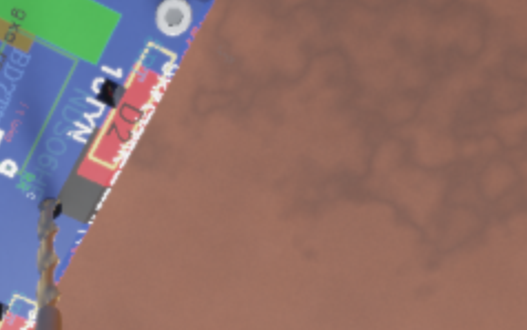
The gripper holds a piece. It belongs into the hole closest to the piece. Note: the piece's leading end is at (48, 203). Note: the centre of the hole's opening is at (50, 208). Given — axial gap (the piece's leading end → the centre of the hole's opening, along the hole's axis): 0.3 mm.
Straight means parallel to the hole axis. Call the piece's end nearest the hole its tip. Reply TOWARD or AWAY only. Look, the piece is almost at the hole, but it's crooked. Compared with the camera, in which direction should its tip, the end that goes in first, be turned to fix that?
AWAY
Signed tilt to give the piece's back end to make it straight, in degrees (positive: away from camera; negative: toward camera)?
-7°
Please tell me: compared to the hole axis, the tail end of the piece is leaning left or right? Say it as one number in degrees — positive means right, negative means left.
0
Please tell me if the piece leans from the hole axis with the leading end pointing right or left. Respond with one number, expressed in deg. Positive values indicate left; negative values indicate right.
0
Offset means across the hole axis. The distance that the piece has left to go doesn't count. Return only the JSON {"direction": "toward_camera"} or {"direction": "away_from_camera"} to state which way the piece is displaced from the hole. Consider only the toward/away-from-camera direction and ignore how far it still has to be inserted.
{"direction": "toward_camera"}
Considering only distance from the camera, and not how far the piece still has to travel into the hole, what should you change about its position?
Move it farther from the camera
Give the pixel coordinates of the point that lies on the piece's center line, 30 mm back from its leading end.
(48, 299)
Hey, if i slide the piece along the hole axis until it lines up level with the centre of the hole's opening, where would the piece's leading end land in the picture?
(48, 203)
